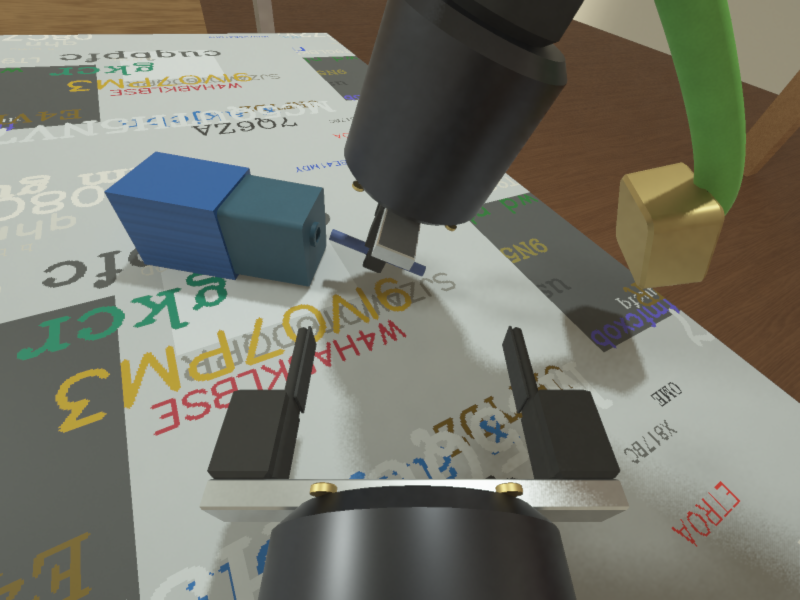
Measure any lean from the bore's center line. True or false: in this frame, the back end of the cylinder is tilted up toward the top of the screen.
False
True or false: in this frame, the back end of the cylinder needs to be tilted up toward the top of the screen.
True
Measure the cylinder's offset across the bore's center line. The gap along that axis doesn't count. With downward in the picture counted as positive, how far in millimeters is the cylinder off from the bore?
-1.4 mm
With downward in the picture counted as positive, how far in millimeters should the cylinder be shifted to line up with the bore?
+1.4 mm
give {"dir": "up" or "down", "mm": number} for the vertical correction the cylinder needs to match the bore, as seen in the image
{"dir": "down", "mm": 1.4}
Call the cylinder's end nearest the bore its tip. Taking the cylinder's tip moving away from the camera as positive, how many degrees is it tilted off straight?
-9°
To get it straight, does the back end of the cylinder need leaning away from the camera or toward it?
Toward the camera
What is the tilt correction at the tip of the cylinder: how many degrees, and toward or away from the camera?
9° away from the camera
